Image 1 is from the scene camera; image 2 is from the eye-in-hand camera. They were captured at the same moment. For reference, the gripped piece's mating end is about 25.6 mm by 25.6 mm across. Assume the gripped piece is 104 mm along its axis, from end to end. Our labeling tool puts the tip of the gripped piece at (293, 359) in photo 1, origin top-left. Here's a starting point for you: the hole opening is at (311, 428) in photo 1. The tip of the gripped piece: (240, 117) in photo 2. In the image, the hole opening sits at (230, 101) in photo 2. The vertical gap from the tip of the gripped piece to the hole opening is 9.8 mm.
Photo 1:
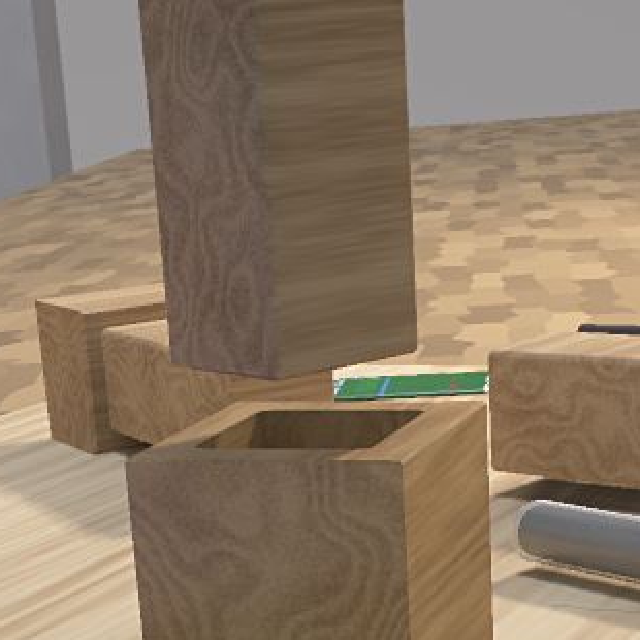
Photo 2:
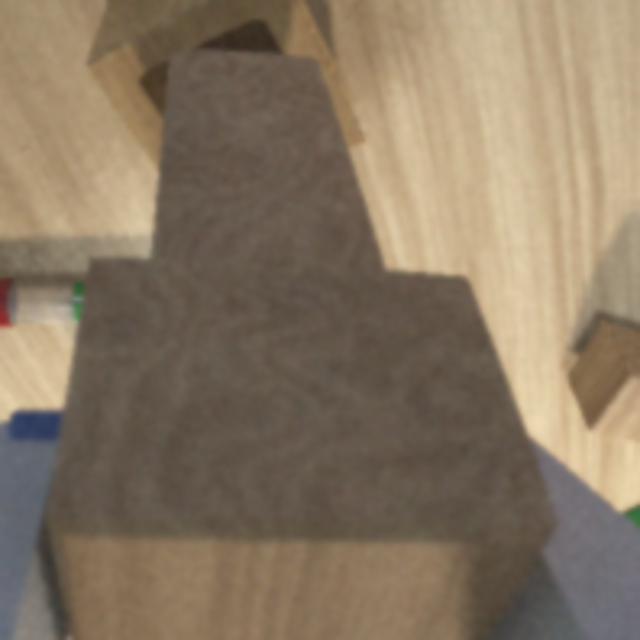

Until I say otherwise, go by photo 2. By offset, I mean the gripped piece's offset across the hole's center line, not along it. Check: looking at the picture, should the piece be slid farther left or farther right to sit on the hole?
Farther left

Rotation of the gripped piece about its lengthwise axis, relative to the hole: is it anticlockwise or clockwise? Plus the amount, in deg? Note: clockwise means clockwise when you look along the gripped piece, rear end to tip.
31° clockwise

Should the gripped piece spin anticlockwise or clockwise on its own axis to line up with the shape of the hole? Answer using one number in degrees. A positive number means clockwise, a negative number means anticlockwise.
-31

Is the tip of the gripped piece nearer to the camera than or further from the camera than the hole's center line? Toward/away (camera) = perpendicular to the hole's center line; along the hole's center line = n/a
Nearer

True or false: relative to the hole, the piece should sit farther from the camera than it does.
True
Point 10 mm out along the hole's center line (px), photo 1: (307, 357)
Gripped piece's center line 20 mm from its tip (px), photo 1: (283, 209)
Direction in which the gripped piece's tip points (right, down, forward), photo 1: [0.08, 0.92, 0.38]
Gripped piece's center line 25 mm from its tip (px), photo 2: (246, 182)
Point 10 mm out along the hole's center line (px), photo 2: (231, 122)
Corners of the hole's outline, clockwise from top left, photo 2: (135, 76), (262, 15), (321, 128), (201, 181)
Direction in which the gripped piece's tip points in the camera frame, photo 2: [-0.03, -0.77, 0.64]
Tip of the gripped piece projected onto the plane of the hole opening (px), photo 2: (238, 96)
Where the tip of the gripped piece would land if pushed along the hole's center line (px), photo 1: (298, 429)
